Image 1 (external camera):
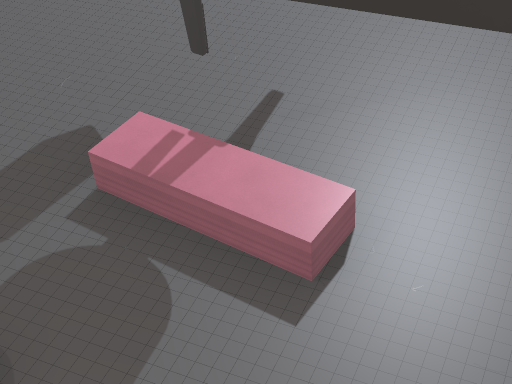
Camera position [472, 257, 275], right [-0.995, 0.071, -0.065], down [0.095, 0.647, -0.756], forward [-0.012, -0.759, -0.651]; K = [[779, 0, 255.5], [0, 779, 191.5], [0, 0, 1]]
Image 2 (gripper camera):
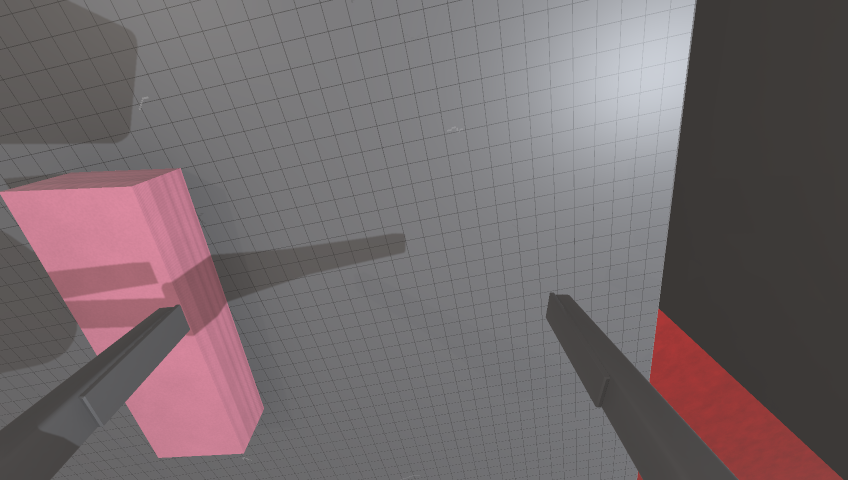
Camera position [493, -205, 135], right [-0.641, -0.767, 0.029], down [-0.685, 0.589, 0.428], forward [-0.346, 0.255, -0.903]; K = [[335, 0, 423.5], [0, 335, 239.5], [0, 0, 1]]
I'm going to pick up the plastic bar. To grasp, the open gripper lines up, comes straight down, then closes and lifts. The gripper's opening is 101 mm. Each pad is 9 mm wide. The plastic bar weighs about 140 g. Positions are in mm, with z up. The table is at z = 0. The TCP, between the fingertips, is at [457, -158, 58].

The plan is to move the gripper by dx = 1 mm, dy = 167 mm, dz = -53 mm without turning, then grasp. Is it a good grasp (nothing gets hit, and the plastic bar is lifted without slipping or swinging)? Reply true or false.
false

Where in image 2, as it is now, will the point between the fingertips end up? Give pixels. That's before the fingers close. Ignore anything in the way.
[158, 413]

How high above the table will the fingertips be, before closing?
6 mm

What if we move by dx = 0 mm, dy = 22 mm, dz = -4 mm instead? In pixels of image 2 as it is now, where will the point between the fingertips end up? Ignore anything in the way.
[318, 340]

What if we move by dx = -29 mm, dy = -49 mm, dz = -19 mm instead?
[549, 248]
